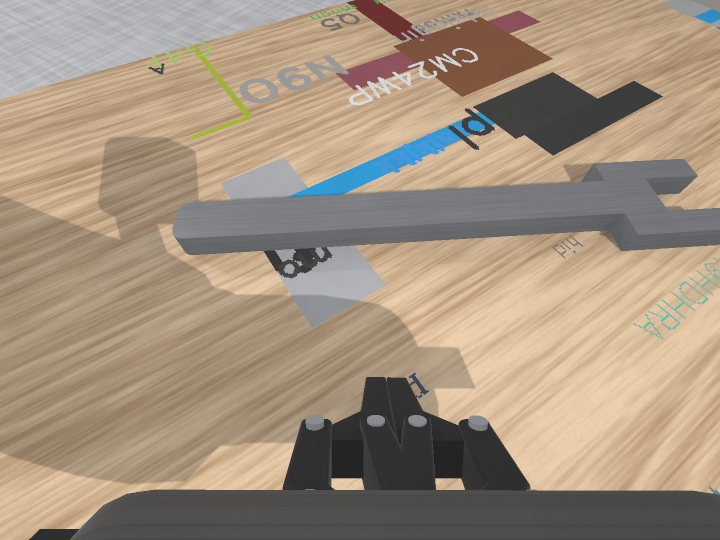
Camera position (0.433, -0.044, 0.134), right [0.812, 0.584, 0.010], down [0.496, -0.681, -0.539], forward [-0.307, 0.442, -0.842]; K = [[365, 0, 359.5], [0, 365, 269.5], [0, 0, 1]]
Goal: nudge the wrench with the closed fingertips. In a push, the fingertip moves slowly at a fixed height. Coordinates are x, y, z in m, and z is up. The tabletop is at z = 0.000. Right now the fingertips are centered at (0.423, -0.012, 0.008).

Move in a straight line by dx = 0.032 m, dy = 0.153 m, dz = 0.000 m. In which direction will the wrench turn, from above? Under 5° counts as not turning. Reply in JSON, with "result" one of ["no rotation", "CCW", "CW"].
{"result": "CCW"}

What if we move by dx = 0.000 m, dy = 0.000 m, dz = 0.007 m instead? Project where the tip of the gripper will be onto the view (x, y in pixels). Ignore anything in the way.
(387, 385)
